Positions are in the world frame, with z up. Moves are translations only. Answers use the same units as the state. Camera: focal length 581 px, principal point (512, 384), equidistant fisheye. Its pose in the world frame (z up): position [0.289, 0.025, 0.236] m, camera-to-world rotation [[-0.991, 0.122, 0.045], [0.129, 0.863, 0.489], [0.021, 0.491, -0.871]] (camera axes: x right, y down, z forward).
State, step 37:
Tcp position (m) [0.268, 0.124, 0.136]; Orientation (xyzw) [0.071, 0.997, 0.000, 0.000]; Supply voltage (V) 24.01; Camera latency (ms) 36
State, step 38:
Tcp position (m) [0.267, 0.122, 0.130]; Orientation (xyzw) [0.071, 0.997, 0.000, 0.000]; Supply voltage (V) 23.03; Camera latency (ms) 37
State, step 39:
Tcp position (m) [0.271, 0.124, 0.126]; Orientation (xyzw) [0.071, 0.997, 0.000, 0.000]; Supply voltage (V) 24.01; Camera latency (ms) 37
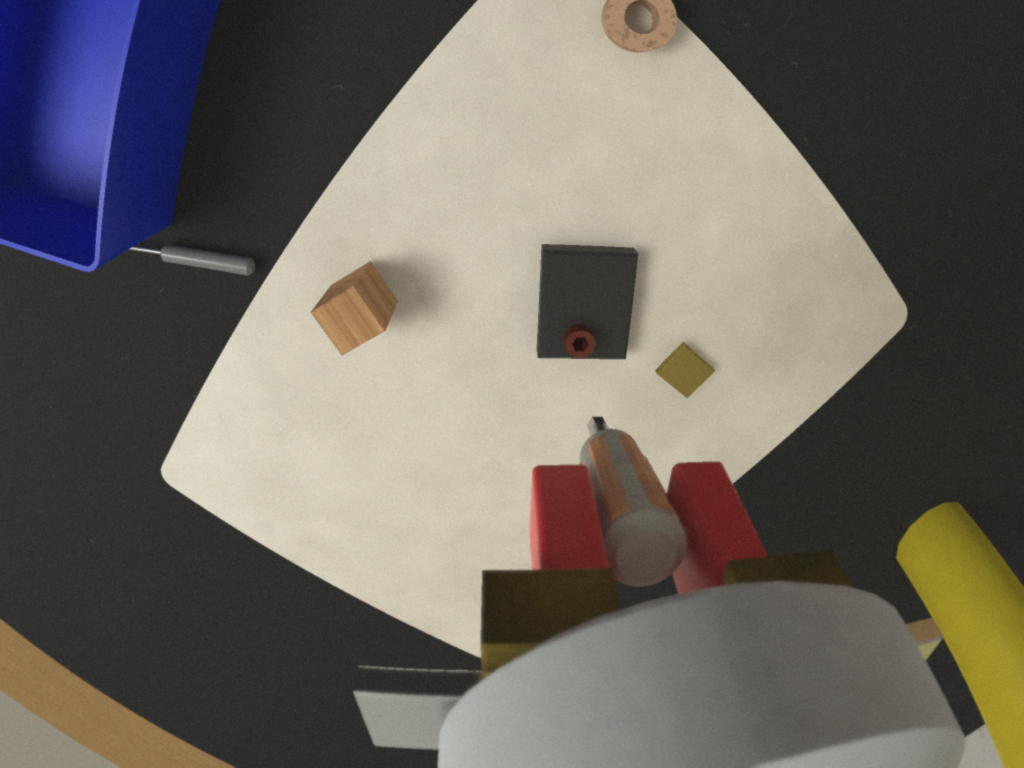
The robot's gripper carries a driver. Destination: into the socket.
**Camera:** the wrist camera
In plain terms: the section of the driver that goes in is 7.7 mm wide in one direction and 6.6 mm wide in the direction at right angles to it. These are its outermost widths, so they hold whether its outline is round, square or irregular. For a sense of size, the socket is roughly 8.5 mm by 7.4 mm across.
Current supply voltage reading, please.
24.01 V
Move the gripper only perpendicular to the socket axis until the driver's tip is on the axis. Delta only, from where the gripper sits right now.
[-0.003, 0.001, 0.000]
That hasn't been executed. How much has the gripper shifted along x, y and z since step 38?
[0.004, 0.002, -0.004]
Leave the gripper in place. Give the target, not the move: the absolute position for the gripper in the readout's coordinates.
[0.271, 0.124, 0.126]
